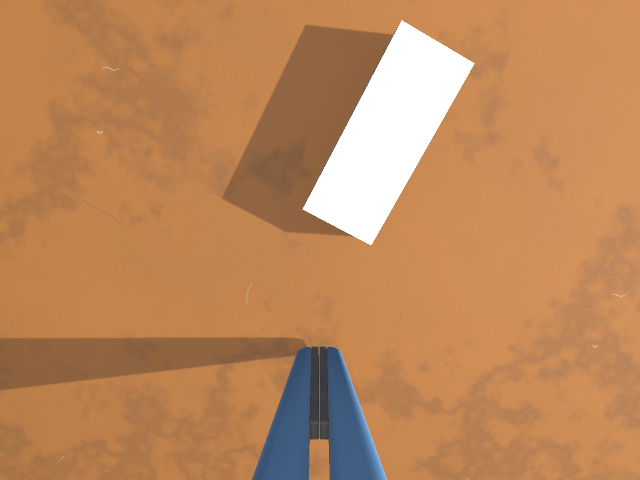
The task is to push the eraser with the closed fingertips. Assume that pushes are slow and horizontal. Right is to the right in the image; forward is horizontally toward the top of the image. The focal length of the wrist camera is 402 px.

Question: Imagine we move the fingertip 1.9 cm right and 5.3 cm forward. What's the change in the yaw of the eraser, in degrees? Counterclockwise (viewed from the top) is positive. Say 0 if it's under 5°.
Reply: 11
